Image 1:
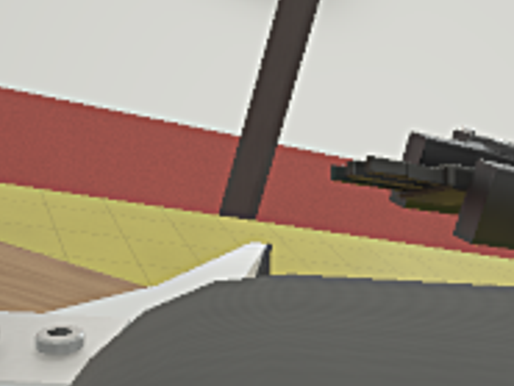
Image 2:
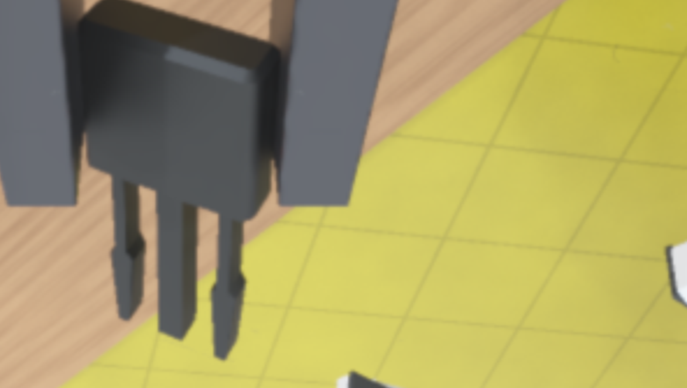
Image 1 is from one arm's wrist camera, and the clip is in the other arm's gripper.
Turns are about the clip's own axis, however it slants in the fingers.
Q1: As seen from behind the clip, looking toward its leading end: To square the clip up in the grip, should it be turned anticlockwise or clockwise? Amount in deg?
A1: anticlockwise, 27.0 degrees
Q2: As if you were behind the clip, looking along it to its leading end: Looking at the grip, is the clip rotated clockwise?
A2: yes
